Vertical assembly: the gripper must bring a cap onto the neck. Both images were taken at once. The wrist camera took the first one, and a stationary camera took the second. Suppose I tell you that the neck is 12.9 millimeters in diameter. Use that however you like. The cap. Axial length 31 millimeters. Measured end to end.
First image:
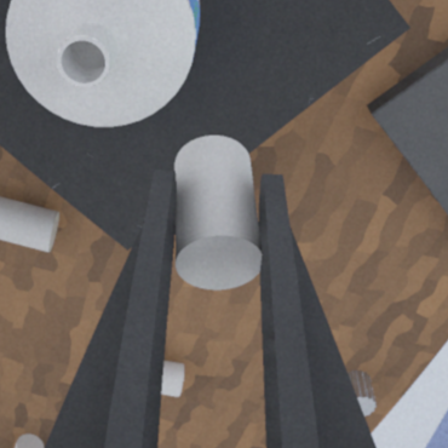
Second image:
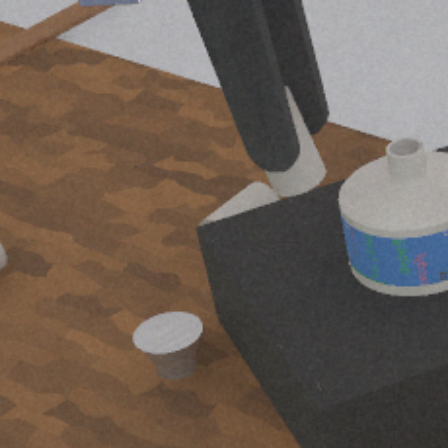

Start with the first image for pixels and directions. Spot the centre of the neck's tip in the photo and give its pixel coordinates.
(83, 62)

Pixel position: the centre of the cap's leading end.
(212, 163)

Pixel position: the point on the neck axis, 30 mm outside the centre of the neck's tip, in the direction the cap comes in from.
(47, 119)

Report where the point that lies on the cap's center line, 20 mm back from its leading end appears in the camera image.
(216, 225)

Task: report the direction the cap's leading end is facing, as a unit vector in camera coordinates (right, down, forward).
[-0.09, -0.71, 0.70]

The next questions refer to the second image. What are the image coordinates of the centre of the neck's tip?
(405, 147)

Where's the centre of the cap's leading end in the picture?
(300, 180)

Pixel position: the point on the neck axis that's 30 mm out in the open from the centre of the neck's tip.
(392, 65)

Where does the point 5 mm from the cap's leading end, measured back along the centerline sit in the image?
(294, 167)

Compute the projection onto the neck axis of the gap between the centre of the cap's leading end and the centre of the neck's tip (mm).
2.9 mm

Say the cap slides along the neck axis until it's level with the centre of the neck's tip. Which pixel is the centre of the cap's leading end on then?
(301, 188)

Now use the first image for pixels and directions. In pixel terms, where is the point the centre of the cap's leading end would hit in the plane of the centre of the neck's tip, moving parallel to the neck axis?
(213, 157)

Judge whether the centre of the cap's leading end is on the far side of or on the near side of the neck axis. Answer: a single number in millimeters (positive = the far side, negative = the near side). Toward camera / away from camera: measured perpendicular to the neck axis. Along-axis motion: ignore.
15.0

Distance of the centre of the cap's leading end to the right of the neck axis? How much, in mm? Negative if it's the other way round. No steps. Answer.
35.9

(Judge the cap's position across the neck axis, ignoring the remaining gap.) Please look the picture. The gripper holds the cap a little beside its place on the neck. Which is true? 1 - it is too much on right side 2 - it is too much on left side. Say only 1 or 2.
1

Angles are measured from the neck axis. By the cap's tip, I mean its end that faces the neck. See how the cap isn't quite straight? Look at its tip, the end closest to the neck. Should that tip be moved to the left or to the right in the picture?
Right

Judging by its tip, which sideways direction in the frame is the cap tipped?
Left

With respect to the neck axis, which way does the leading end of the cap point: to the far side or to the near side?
Near side

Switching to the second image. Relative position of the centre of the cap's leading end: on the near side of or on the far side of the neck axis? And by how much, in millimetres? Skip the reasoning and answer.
Near side, 15.9 mm

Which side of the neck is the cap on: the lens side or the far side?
the lens side
